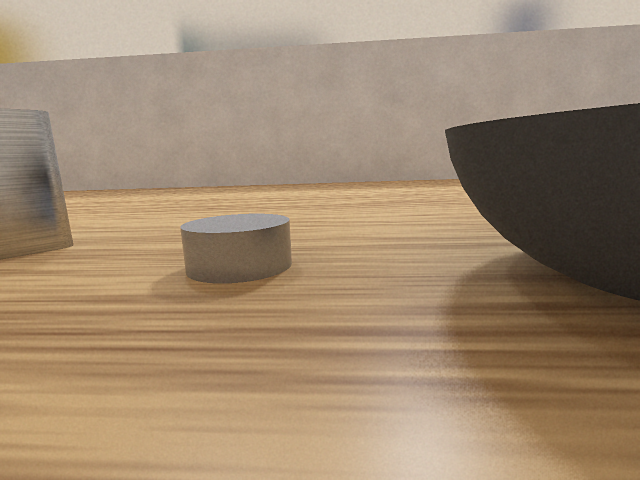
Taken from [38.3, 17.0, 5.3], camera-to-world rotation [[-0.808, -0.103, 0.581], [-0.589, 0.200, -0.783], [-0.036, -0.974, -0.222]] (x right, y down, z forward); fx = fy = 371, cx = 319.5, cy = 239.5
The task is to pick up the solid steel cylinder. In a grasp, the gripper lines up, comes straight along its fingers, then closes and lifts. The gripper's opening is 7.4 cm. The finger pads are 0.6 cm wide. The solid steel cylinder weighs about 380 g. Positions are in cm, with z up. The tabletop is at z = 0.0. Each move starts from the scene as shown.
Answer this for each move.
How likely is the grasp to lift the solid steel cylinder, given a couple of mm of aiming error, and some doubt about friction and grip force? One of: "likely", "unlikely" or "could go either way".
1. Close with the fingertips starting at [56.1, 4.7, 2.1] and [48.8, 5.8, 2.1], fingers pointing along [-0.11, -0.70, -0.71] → could go either way
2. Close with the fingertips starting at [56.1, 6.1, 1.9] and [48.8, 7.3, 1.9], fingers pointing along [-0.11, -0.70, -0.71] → unlikely
